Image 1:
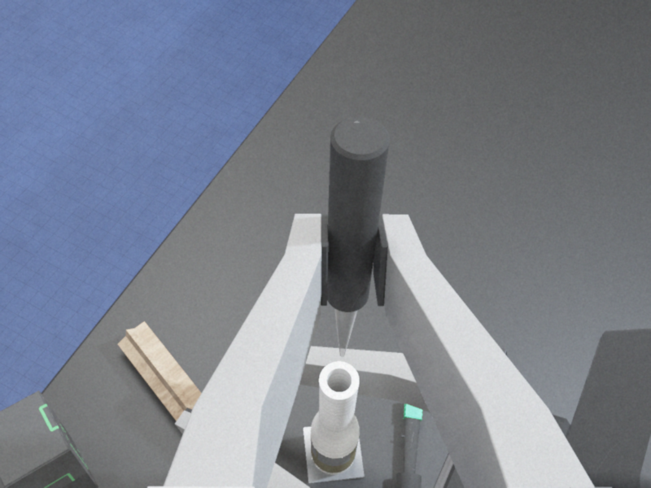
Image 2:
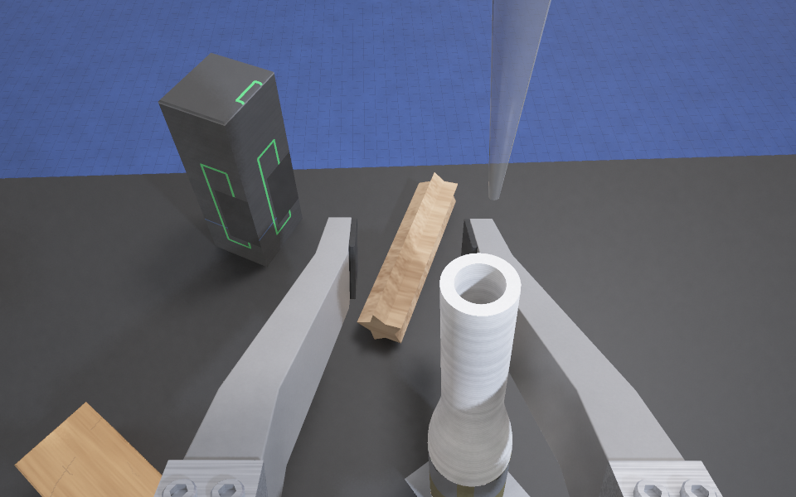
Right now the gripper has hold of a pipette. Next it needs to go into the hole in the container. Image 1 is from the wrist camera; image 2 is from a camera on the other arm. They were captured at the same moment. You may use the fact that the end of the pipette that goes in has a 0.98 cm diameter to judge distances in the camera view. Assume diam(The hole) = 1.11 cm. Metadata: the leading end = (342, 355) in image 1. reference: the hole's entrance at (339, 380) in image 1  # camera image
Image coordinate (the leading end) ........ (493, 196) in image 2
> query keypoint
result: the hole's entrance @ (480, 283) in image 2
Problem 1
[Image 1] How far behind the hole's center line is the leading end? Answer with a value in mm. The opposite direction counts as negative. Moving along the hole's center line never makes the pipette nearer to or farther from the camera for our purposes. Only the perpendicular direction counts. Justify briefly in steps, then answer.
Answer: Image 1: leading end at (342, 355), hole at (339, 380)
Image 2: leading end at (493, 196), hole at (480, 283)
Let g be the gap along the axis, d the offset away from image 1's camera, and s the offset to the right in image 1
s ≈ 0.4 mm
In image 1 it looks 10.0 mm out along the axis: 0.35 g + 0.94 d = 10.0
In image 2 it looks 15.9 mm out along the axis: 0.62 g + 0.42 d - 0.66 s = 15.9
Solving: g = 25.2 mm, d = 1.2 mm
Answer: 1.2
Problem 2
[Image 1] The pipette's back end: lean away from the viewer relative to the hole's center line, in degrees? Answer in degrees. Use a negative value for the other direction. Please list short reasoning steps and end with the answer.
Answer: If it were straight, the pipette would be seen about 22° from end-on
It's seen about 26° from end-on
Its back end leans 26 - 22 = 4° away from the viewer, so its leading end points toward the viewer
Answer: 4
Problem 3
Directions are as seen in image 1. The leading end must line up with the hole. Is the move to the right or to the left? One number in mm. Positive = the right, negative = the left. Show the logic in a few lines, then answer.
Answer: Leading end at (342, 355), hole at (339, 380)
Gap along the axis ≈ 24.9 mm
Pushed straight in, it lands at (340, 377)
Its miss has a component of 0.8 px to the right
Scale that way ≈ 2.31 px/mm
Offset = 0.8 / 2.31 = 0.3 mm
Answer: -0.3
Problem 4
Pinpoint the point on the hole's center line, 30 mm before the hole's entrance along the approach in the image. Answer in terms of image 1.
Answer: (341, 353)
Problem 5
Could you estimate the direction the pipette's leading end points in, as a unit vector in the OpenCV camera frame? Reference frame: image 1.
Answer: [-0.02, 0.57, 0.82]
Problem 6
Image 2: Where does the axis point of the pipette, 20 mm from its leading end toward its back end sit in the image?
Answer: (507, 101)
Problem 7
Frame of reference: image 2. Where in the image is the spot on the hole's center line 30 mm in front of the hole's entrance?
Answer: (487, 176)
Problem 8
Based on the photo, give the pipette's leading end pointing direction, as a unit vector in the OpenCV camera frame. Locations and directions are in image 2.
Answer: [0.02, 0.69, 0.73]
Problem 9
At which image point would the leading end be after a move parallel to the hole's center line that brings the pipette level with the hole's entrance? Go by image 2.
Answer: (486, 282)
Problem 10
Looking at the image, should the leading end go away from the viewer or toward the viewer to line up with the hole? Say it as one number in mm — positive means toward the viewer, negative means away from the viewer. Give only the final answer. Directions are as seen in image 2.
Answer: 0.5
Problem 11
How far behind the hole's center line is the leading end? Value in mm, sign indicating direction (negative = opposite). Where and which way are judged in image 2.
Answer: 0.5
